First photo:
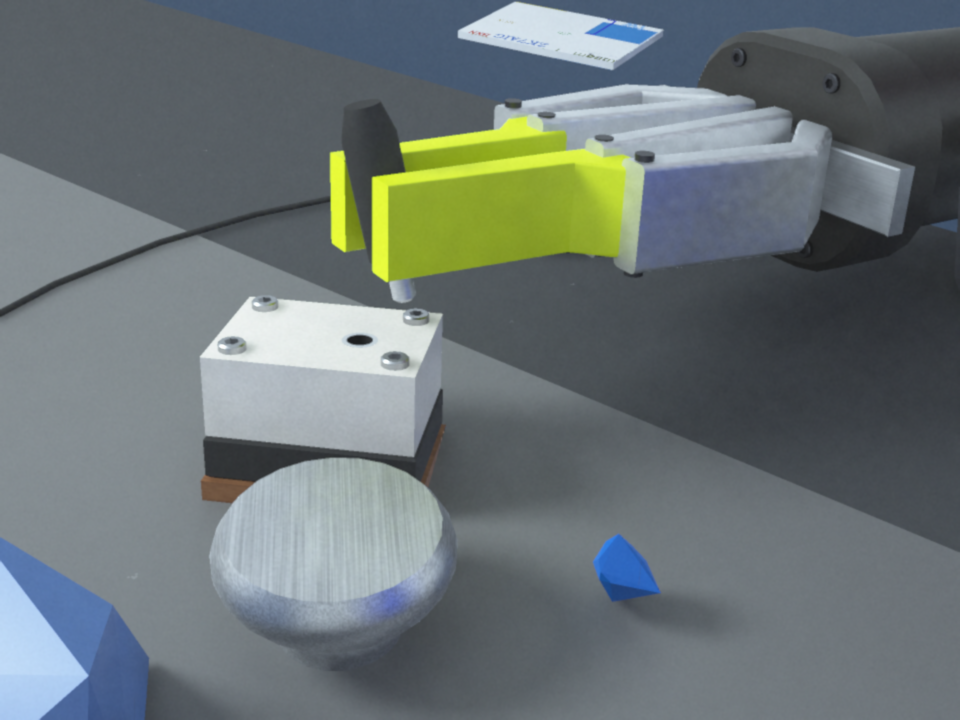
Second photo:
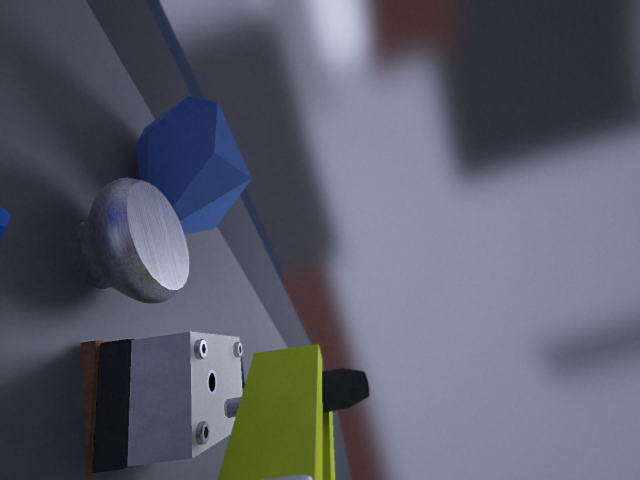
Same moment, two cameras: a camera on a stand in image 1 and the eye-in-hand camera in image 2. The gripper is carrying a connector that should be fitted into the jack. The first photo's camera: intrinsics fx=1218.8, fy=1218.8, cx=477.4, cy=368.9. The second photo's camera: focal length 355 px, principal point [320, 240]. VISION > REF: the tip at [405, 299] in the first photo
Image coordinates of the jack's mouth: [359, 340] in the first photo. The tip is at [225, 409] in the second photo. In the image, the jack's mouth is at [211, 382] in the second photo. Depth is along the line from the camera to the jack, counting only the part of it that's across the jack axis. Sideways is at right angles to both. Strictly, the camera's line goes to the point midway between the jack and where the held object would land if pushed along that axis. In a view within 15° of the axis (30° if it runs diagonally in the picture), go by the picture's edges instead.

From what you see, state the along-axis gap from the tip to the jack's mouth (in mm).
7.6
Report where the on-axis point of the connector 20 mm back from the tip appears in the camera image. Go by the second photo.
[288, 397]
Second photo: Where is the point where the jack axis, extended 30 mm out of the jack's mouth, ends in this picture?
[297, 370]
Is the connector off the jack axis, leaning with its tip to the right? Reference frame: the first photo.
yes
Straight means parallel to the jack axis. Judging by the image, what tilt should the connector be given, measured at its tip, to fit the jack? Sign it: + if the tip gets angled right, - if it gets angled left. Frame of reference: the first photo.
-12°
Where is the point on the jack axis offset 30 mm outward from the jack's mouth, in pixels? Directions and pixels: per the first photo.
[358, 214]
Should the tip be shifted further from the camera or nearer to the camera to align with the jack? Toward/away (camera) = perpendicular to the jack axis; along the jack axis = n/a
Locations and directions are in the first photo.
nearer
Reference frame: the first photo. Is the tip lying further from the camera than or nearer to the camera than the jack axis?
further
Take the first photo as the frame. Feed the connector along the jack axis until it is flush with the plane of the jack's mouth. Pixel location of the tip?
[404, 329]
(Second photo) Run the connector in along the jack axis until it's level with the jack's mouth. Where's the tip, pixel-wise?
[201, 412]
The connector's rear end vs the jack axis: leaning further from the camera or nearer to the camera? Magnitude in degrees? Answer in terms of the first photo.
1° further
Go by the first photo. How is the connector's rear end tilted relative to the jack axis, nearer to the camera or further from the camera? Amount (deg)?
1° further
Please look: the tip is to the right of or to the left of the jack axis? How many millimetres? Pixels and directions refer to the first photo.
10.4 mm right
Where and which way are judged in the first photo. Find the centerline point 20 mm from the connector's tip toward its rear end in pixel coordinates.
[387, 217]
